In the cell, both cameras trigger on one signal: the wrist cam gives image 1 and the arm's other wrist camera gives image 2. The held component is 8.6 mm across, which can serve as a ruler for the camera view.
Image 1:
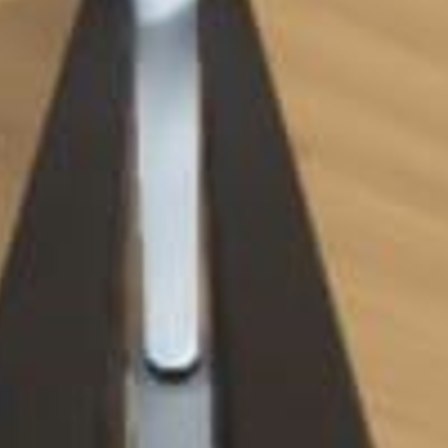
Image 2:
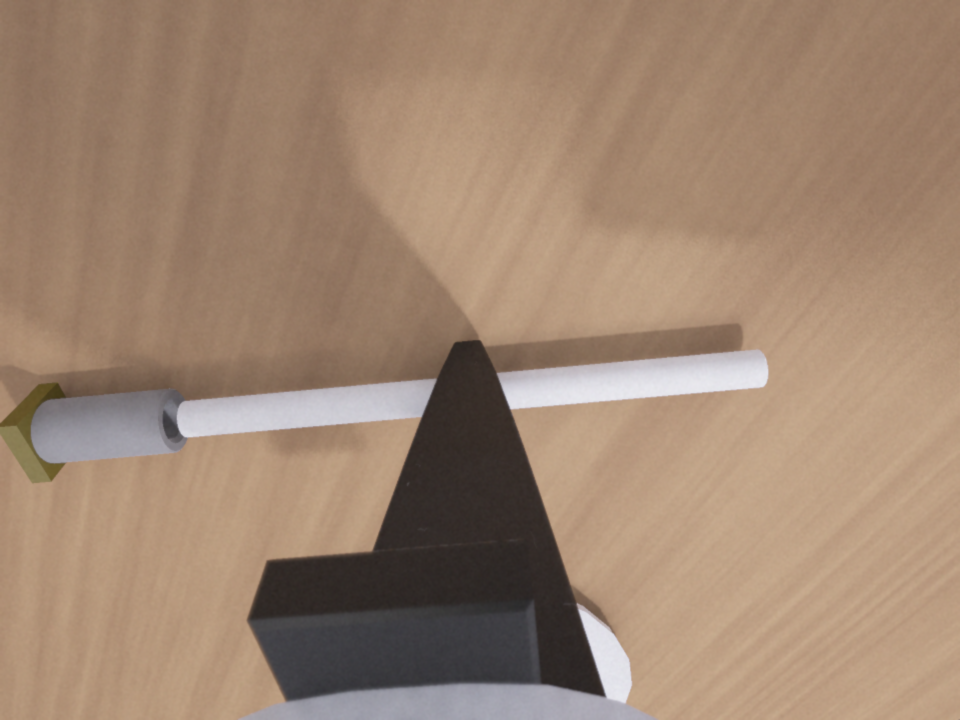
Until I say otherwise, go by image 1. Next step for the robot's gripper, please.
It's lined up and straight, so slide it straight in.
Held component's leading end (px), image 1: [172, 346]
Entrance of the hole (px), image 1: [172, 357]
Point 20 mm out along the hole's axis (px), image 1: [170, 275]
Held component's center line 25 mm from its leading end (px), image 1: [170, 240]
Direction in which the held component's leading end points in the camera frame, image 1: [0.01, 0.84, 0.54]
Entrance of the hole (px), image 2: [174, 420]
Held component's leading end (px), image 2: [186, 419]
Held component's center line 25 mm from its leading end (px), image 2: [290, 409]
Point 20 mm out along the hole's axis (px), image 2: [257, 412]
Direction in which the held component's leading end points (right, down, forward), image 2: [-0.99, 0.09, 0.05]
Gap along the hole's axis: 2.8 mm
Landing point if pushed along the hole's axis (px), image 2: [175, 420]
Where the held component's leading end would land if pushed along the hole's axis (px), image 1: [172, 357]
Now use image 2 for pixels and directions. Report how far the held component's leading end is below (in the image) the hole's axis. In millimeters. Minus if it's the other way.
0.0
